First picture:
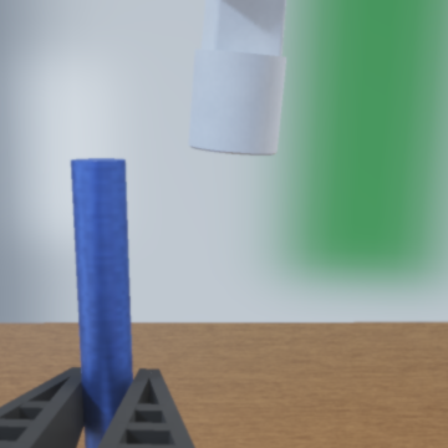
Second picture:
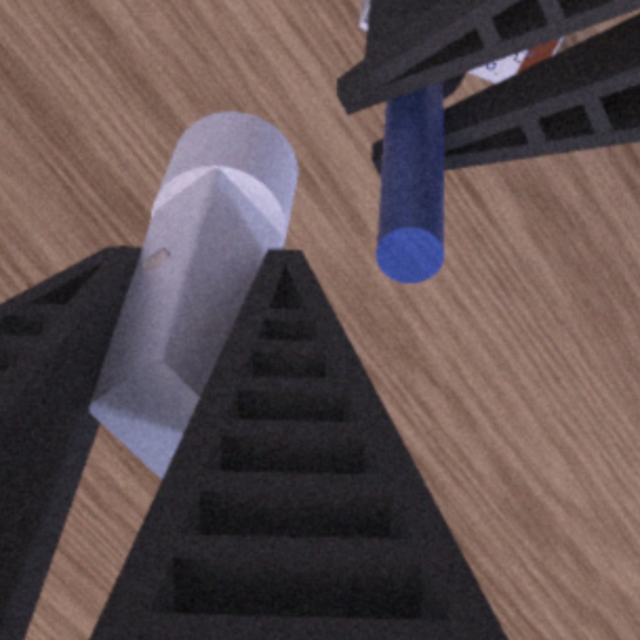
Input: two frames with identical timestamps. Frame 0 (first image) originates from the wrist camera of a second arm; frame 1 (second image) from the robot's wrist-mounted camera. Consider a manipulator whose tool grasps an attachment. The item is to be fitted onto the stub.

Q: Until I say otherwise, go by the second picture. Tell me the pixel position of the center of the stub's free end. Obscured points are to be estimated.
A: [410, 255]

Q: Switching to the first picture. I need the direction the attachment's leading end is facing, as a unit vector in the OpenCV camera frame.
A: [-0.08, 0.94, 0.33]

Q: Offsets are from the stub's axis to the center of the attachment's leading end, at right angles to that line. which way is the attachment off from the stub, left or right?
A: right

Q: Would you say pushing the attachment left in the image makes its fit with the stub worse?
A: No

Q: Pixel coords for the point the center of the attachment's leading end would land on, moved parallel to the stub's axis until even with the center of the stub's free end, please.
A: [232, 155]

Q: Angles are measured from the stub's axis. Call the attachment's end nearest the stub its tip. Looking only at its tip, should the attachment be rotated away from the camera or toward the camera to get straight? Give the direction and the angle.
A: Toward the camera, 2.4°

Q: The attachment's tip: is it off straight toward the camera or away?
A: Away, by 2.4°.

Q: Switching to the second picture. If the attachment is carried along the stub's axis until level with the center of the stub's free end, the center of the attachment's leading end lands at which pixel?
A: [236, 164]

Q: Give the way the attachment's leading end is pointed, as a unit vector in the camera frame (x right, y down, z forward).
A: [0.02, -0.49, 0.87]

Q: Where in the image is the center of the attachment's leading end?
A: [235, 167]

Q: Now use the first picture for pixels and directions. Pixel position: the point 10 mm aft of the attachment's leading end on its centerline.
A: [238, 80]

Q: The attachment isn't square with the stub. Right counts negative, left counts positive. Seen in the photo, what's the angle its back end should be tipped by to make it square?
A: 4.6°

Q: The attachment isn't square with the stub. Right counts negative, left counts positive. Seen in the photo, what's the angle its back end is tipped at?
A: -4.6°

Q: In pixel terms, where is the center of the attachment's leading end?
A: [232, 150]

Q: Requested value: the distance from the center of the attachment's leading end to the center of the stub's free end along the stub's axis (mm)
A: 1

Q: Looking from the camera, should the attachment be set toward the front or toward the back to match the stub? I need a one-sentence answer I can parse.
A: It should be set toward the front.

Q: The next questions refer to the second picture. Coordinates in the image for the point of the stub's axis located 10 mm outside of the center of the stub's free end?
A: [408, 308]

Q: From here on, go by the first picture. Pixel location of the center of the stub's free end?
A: [98, 159]

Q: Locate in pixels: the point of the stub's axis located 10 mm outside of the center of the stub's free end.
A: [95, 83]
